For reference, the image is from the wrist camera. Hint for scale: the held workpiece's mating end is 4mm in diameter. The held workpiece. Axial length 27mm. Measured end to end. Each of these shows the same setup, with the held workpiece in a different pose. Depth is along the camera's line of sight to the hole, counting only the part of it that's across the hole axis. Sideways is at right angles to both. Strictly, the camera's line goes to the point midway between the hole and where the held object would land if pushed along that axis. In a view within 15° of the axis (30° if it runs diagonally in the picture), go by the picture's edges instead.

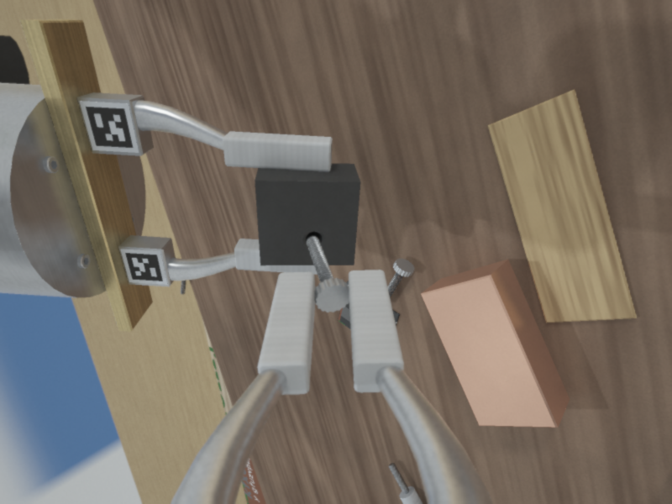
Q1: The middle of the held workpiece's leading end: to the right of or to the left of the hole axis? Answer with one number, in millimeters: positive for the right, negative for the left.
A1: -0.5

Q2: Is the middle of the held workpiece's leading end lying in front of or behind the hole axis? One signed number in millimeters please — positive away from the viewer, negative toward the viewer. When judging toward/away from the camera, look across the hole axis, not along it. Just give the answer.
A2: -3.8

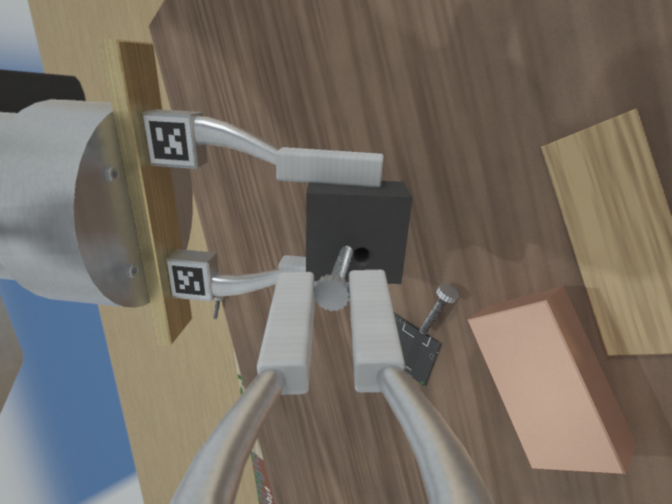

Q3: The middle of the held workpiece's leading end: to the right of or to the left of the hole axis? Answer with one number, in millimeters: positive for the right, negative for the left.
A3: -4.6

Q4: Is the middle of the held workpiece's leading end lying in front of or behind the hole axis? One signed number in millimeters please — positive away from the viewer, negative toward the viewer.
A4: -3.4

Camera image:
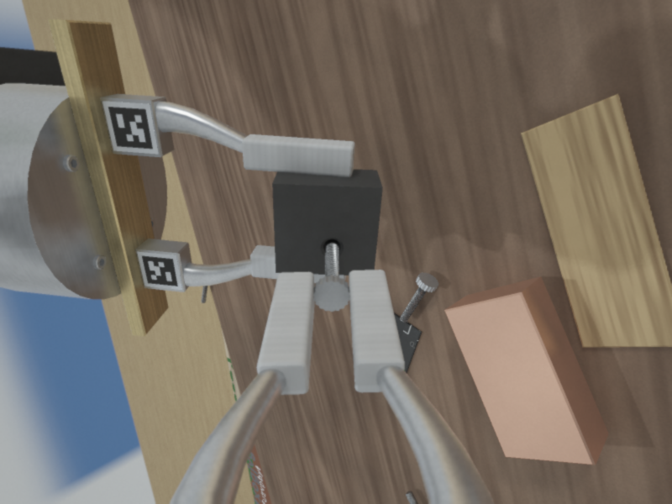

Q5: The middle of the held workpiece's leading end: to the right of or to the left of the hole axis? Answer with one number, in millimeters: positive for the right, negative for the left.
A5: 0.0

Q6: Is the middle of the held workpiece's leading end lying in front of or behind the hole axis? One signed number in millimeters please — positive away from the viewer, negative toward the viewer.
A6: 0.0

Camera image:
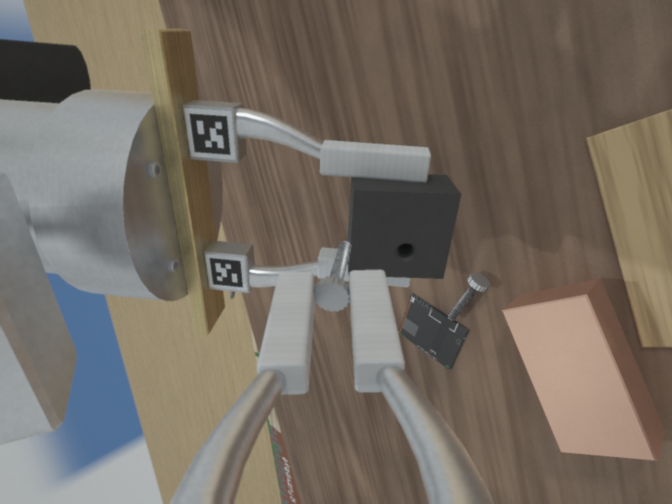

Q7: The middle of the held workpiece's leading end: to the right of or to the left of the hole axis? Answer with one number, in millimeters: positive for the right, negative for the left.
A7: -18.6

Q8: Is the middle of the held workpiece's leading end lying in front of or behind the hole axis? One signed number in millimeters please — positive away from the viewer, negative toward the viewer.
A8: -7.7

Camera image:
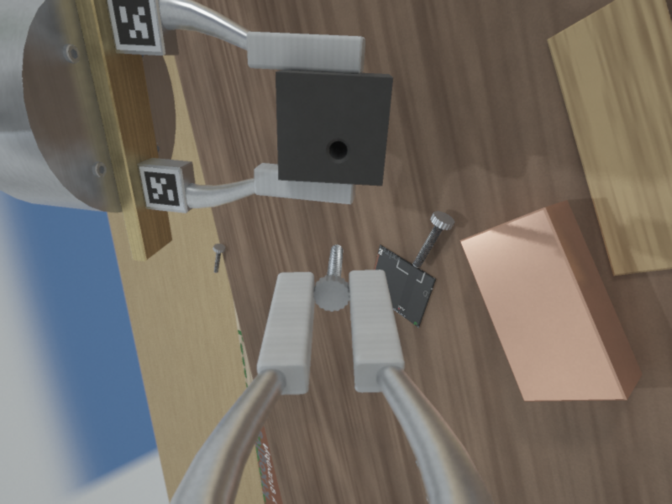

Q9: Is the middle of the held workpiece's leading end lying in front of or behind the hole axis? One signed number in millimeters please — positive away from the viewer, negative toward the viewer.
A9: +29.3

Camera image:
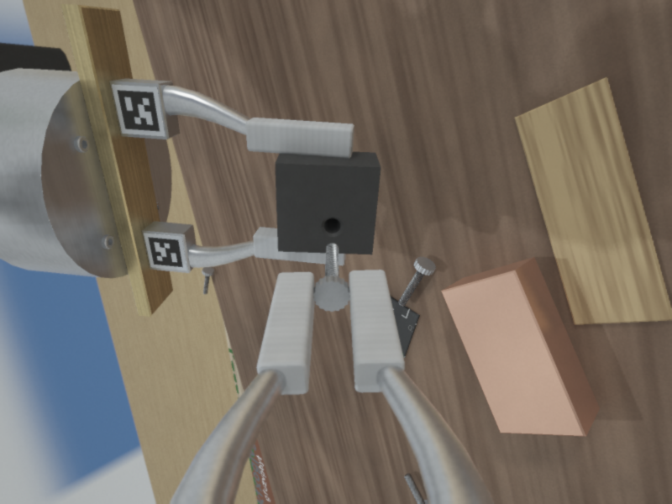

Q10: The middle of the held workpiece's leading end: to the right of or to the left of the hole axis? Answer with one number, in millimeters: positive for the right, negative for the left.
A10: 0.0

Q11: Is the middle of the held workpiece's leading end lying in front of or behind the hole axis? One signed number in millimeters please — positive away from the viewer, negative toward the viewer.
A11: +3.8

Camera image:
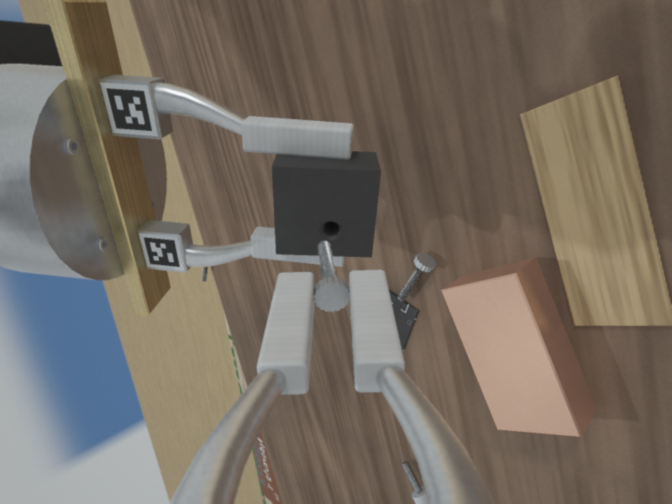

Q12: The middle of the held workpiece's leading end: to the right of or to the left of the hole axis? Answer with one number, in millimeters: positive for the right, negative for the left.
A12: -2.1

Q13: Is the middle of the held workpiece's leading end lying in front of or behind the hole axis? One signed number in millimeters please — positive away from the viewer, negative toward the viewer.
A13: +2.8

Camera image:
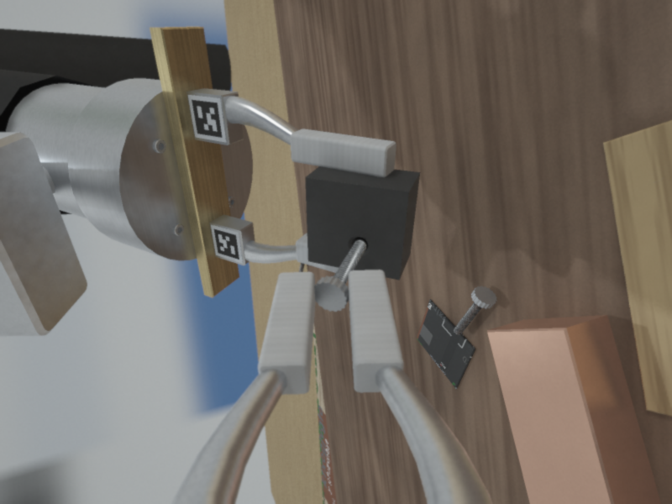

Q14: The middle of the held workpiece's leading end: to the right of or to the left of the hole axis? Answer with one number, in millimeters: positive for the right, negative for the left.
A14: +0.3

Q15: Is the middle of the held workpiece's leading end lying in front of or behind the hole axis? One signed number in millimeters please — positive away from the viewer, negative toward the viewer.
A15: -2.5
